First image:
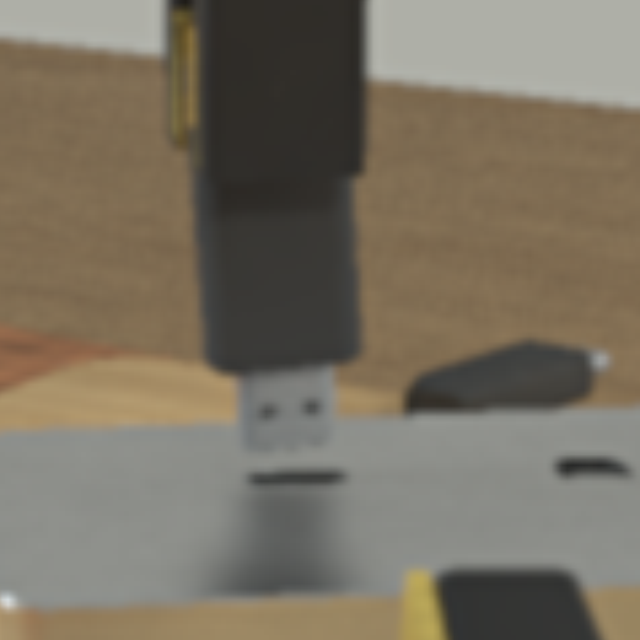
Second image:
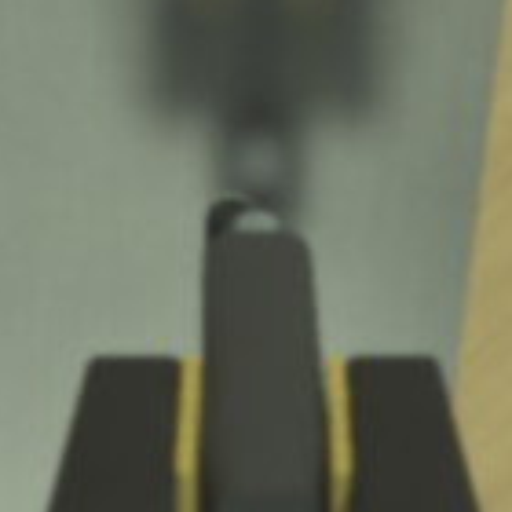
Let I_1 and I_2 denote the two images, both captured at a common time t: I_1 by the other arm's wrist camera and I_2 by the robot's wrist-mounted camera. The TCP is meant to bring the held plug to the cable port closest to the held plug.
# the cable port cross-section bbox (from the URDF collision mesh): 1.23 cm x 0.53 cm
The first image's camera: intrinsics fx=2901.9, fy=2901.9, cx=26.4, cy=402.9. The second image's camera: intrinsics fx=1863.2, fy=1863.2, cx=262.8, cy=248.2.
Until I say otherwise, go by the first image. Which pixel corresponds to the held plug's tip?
(288, 443)
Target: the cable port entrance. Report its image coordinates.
(297, 477)
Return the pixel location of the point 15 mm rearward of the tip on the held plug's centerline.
(280, 320)
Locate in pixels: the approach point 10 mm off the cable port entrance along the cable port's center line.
(297, 396)
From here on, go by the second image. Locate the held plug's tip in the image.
(256, 261)
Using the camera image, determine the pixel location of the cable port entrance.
(229, 248)
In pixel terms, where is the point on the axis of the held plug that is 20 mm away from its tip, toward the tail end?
(259, 362)
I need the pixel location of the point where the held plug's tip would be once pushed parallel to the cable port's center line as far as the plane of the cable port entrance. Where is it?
(256, 244)
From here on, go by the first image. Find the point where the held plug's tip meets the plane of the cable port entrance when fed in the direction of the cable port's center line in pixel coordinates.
(288, 471)
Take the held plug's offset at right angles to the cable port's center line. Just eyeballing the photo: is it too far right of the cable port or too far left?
It's too far left.
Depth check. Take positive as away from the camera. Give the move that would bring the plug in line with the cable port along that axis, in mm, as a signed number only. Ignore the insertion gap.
-3
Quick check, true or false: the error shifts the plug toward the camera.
False
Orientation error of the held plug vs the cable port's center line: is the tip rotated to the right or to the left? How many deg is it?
3.5° right
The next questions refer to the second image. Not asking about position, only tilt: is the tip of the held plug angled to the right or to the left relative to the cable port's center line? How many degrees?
1.0° left
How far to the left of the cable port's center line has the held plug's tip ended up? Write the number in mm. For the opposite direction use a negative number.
-3
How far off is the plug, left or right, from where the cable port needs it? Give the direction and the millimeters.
3 mm right
